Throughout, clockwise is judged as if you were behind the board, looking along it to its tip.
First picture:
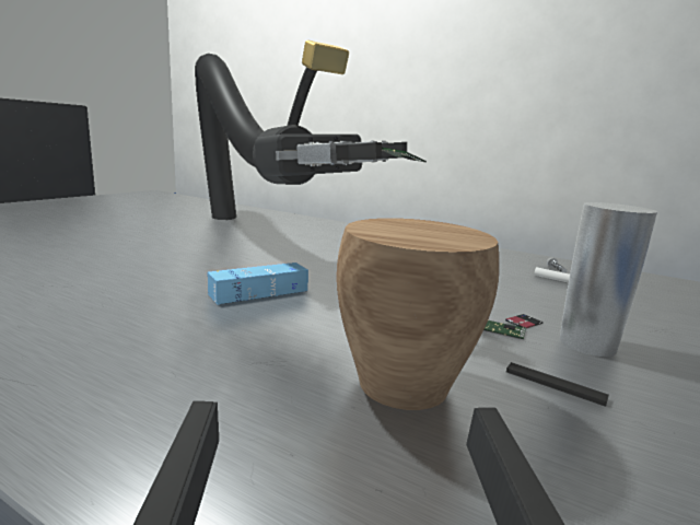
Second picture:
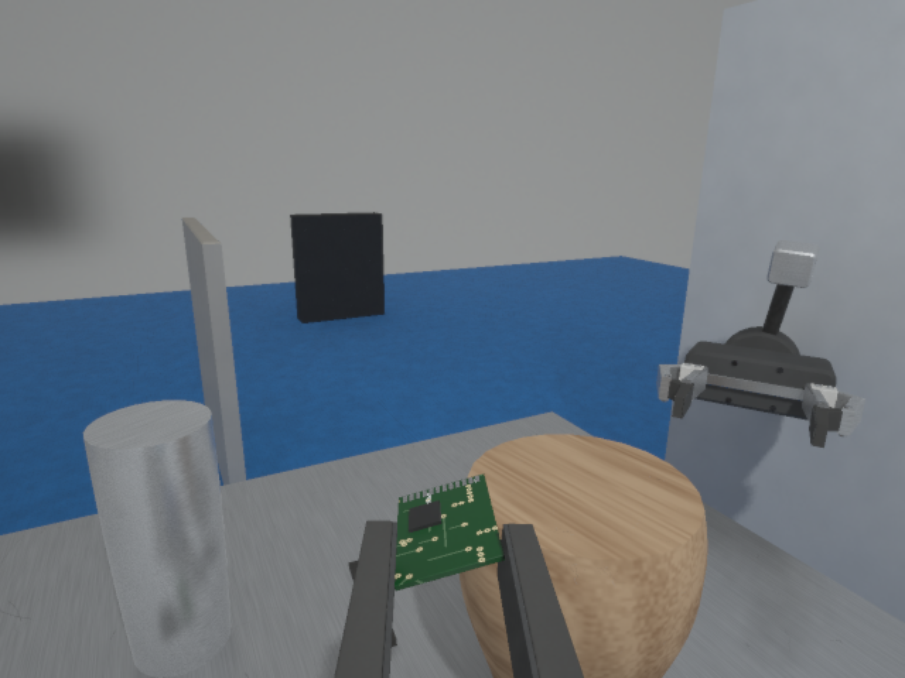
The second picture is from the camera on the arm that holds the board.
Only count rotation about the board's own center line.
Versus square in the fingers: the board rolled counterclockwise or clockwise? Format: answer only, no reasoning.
counterclockwise
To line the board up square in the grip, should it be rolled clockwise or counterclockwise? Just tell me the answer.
clockwise
